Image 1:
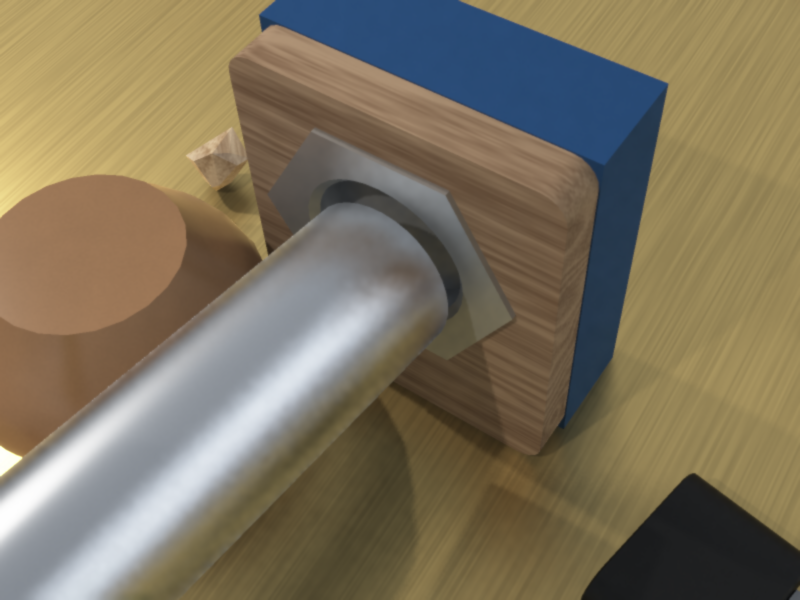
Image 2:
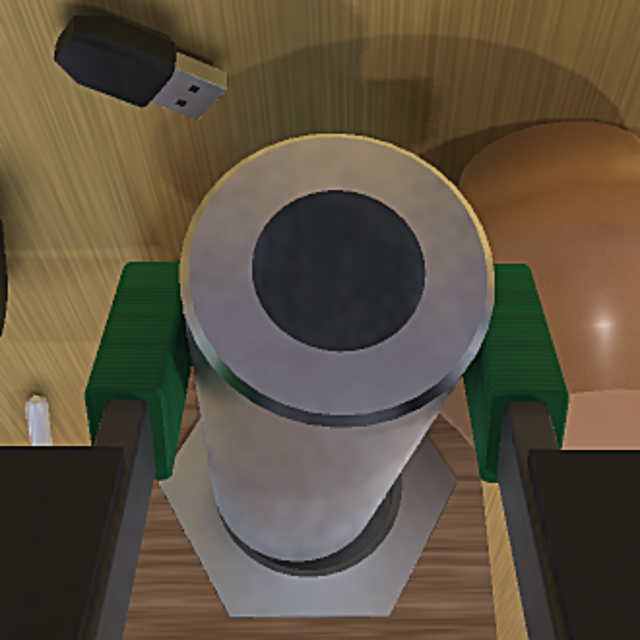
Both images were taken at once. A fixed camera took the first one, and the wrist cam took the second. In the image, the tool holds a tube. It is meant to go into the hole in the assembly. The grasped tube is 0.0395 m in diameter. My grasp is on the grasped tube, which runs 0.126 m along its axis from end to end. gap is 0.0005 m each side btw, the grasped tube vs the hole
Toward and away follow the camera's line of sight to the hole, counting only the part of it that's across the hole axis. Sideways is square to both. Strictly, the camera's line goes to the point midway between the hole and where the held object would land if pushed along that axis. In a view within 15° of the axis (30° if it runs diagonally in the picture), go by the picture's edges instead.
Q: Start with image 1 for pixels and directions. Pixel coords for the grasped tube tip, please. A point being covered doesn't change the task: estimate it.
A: [378, 275]
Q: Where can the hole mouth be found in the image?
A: [383, 253]
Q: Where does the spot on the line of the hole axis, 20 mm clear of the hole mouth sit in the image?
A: [333, 310]
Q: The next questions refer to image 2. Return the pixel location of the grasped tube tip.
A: [297, 473]
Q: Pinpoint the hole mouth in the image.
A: [308, 481]
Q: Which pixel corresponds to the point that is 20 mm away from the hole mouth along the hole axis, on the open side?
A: [309, 451]
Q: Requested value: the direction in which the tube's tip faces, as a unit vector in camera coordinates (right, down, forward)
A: [-0.05, 0.41, 0.91]
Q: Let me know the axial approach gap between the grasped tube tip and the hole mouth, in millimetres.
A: 5.9
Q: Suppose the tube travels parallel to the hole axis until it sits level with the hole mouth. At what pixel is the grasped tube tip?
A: [296, 481]
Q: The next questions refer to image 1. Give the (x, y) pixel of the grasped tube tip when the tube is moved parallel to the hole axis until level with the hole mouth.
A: [393, 258]
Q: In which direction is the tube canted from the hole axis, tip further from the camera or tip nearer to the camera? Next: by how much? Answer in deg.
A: 6° further
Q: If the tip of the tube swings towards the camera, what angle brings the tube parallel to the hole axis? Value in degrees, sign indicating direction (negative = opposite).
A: +6
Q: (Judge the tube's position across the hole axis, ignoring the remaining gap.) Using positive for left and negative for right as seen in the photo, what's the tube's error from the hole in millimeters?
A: -2.4 mm
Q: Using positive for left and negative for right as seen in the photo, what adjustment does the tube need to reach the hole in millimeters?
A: +2.4 mm
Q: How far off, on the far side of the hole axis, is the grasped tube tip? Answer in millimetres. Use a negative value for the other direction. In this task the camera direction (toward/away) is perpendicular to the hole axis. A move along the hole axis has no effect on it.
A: -1.3
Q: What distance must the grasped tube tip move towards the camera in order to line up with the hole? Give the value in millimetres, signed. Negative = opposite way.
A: -1.3
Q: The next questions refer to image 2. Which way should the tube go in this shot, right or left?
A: It should go right.
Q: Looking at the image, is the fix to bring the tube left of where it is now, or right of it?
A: The fix is to bring it right.
